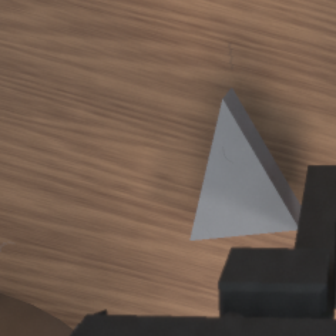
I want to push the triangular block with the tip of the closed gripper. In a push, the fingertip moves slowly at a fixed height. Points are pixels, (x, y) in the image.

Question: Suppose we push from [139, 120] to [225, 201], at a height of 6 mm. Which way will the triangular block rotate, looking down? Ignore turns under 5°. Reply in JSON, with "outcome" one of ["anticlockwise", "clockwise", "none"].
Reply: {"outcome": "anticlockwise"}
